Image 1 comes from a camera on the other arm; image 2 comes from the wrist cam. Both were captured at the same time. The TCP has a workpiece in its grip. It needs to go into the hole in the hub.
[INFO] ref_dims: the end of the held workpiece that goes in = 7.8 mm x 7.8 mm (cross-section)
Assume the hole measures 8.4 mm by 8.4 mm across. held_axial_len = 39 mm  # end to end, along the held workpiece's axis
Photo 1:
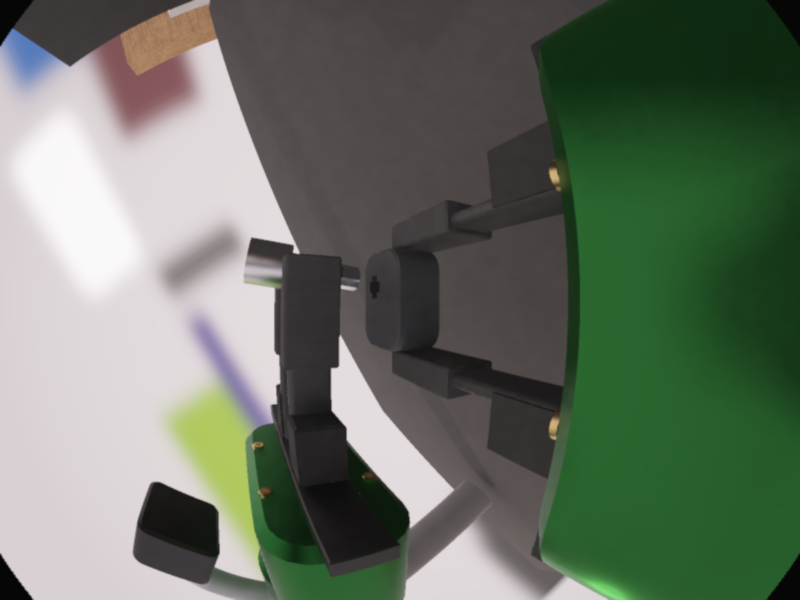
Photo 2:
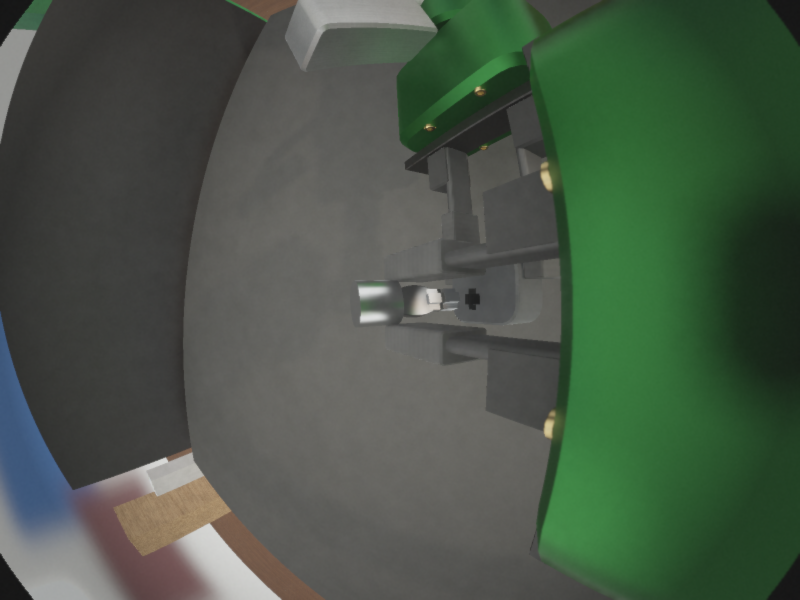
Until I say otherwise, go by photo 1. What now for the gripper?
Swing the workpiece's tail end 8° down in the image and 3° closer to the camera, pivoting on its tip. Twist it 15° clockwise, as seen from its tail end. Move the workpiece 3 mm down in the image. Then slide it straight in.

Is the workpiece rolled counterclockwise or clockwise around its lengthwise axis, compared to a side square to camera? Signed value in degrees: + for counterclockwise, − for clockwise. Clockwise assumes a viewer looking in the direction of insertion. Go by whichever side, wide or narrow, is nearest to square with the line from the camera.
22

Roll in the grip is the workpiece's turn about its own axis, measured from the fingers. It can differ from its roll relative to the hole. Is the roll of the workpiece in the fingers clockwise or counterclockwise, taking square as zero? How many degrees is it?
14° counterclockwise
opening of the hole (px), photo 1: (374, 286)
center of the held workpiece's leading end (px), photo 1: (356, 279)
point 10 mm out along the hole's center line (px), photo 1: (348, 286)
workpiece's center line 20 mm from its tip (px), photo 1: (302, 269)
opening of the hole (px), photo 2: (472, 299)
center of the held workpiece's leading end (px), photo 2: (454, 299)
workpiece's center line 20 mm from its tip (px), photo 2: (407, 301)
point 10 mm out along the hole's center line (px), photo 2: (453, 299)
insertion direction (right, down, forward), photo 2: [0.86, -0.01, 0.50]
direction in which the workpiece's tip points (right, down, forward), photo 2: [0.93, -0.05, 0.38]
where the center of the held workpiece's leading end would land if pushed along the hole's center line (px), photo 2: (467, 299)
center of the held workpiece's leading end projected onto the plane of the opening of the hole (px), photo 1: (374, 279)
